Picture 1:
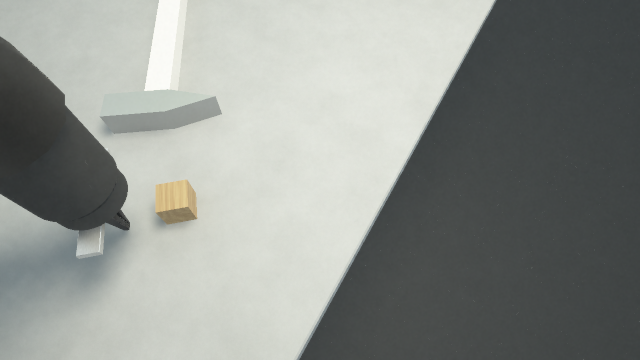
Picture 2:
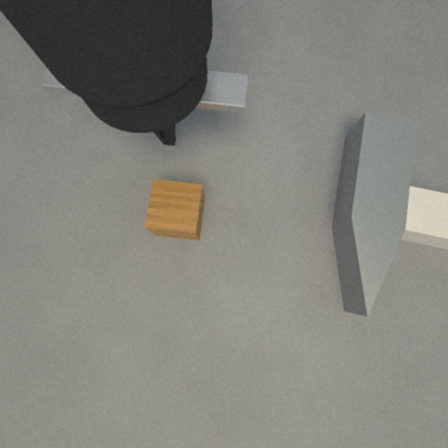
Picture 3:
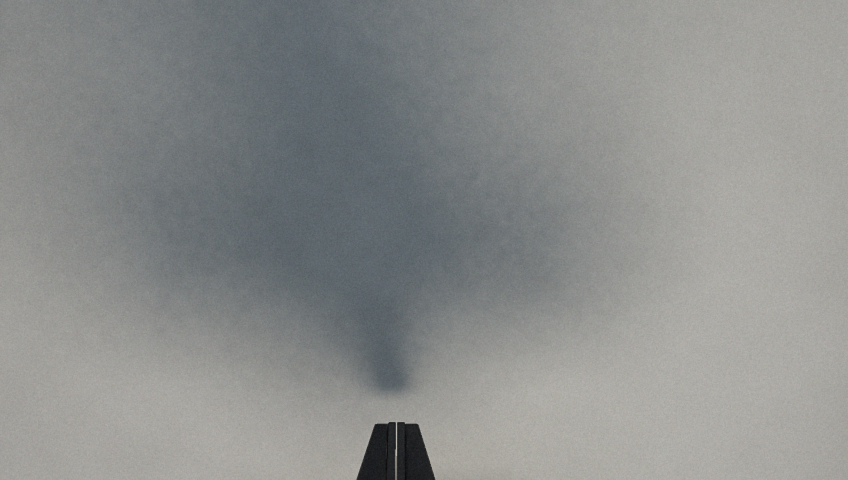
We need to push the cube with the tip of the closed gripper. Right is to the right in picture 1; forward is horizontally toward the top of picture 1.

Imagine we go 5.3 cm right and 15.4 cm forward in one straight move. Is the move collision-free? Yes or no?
No
